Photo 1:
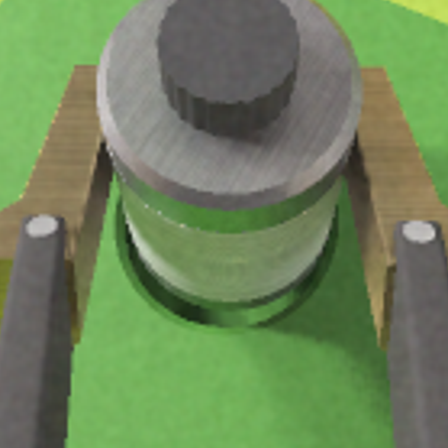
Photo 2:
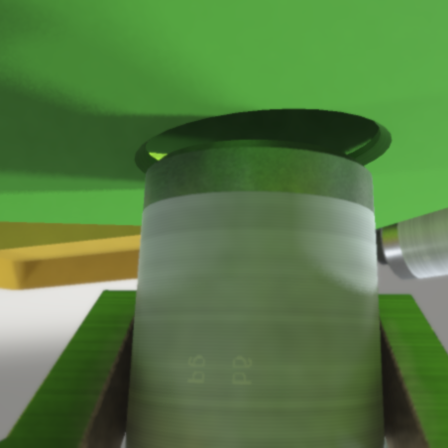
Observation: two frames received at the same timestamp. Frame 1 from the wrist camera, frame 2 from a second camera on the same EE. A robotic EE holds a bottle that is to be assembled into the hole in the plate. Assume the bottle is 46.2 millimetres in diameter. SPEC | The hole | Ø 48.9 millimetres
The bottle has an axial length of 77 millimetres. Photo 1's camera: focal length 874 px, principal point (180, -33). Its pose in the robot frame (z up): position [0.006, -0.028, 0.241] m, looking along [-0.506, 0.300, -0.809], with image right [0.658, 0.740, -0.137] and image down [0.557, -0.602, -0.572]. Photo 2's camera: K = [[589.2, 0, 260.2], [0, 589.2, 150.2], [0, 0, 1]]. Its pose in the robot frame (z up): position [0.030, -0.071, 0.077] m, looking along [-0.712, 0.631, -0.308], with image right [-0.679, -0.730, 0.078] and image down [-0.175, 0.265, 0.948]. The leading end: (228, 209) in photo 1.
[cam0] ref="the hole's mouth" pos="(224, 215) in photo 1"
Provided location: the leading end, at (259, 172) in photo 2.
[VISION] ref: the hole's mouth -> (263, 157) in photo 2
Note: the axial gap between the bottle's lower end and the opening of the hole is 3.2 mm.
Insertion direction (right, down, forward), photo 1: [0.14, 0.57, 0.81]
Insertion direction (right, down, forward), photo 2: [-0.08, -0.95, 0.31]
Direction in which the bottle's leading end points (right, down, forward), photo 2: [0.01, -0.95, 0.31]
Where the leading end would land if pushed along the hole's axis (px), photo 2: (258, 157)
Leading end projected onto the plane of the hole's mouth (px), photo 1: (229, 213)
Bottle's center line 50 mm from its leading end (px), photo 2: (255, 437)
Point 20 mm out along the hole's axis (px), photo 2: (271, 252)
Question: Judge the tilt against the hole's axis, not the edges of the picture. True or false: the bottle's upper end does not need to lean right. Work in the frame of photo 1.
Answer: true
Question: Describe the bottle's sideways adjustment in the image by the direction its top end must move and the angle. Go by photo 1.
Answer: Left, 5.2°
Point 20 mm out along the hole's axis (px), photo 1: (215, 183)
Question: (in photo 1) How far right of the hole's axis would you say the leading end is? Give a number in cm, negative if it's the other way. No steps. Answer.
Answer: +0.12
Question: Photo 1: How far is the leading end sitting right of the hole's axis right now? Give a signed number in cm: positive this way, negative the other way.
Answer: +0.12
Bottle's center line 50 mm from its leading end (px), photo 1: (228, 113)
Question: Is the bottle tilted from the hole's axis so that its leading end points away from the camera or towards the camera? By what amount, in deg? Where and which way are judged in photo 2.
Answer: Towards, 0.1°
